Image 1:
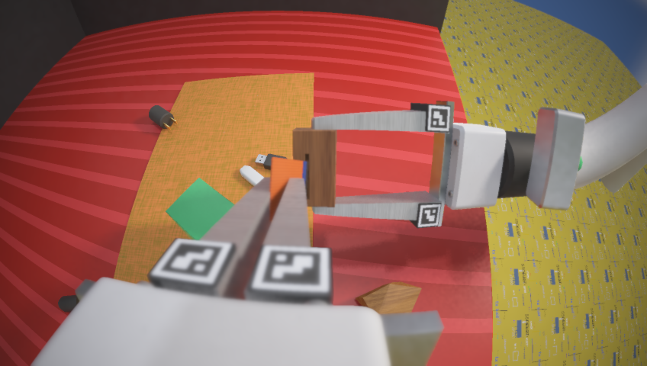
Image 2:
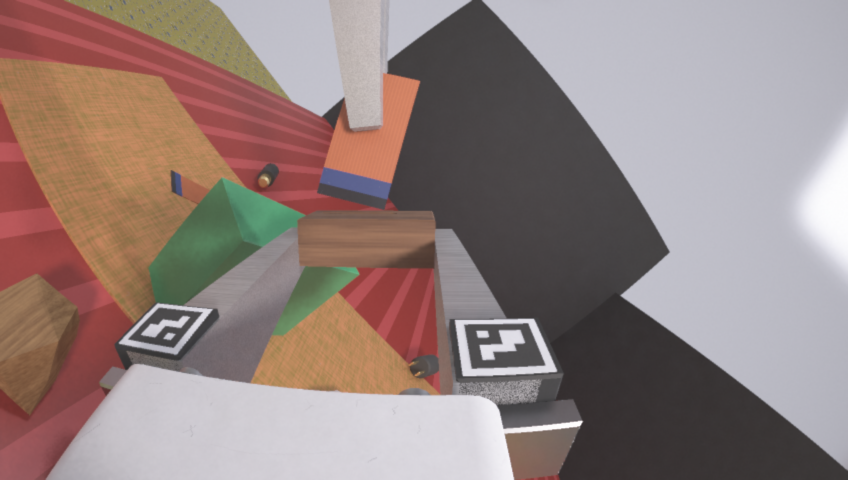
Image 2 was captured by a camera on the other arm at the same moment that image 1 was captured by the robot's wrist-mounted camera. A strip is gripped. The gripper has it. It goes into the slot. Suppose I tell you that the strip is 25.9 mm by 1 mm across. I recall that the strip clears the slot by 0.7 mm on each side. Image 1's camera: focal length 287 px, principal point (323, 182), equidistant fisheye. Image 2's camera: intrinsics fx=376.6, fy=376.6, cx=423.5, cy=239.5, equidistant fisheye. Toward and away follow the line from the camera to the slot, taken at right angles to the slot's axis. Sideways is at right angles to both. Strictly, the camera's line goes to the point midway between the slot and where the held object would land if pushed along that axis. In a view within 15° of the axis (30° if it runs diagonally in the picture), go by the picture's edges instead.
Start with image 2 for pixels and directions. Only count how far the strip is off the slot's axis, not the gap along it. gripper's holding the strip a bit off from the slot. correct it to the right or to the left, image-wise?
to the right

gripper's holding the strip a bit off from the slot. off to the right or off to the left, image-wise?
to the left

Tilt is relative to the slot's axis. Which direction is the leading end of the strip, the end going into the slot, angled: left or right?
left

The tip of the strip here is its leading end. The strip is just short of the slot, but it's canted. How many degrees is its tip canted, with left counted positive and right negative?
+15°

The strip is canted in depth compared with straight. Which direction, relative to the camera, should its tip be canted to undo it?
Away from the camera

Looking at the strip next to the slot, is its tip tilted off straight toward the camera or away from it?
Its tip is tilted off toward the camera.

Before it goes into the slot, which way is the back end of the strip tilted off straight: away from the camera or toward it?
The back end is tilted 7° away from the camera.
